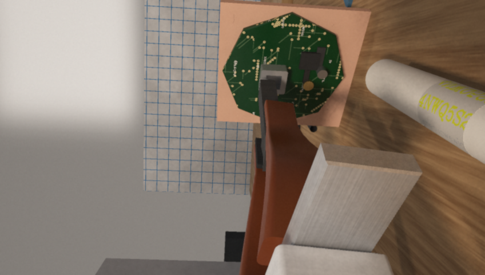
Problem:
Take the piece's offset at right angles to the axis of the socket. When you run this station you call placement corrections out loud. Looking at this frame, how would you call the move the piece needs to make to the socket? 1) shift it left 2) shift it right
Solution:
2
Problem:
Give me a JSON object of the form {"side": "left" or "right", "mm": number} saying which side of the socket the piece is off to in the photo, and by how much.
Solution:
{"side": "left", "mm": 3.9}
